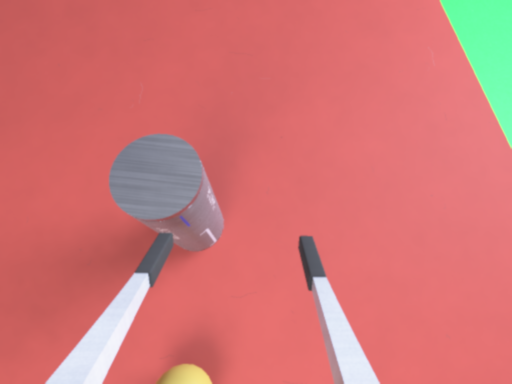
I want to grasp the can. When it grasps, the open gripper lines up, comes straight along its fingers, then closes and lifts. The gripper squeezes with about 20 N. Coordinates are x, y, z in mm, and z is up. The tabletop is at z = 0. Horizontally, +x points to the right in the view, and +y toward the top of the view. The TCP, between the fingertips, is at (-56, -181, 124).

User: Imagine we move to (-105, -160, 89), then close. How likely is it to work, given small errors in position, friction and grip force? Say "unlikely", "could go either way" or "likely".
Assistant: could go either way

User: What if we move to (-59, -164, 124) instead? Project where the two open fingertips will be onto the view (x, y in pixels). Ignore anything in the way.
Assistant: (171, 209) and (292, 212)

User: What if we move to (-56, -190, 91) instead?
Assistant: (184, 261) and (291, 263)

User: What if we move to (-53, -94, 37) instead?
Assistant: (208, 161) and (283, 163)

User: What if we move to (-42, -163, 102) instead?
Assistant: (206, 217) and (313, 219)

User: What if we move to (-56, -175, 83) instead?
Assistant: (189, 239) and (289, 241)

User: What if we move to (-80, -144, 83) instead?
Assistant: (160, 197) and (256, 199)

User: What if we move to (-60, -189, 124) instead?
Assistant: (165, 253) and (292, 256)
